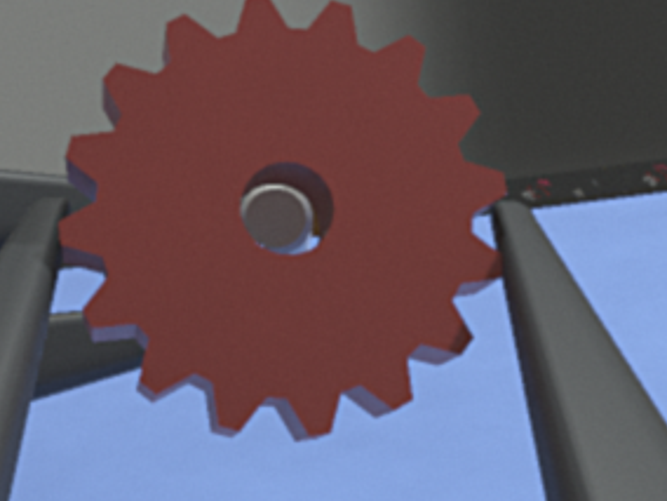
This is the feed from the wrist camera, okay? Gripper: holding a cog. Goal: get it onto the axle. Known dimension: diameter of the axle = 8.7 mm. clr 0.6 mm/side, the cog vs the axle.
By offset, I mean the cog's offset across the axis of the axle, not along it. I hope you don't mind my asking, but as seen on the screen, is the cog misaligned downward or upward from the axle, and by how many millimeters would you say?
Downward, 3 mm
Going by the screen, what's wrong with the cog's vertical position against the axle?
It's low
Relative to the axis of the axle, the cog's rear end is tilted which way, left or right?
Right
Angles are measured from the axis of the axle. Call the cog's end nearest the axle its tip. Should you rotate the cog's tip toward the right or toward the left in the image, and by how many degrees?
Toward the right, 6.8°
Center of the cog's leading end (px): (275,228)
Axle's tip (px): (275,217)
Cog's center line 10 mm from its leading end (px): (286,209)
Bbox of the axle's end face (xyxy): [244, 188, 306, 247]
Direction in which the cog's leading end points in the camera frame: [-0.12, 0.22, 0.97]
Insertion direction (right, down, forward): [0.00, 0.22, 0.98]
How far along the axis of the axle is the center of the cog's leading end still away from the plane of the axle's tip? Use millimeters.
Hard to tell when looking along the axis: roughly 0 to 12 mm. A look from the side would help.
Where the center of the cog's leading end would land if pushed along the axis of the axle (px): (275,239)
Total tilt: 6.8°
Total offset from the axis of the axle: 3 mm
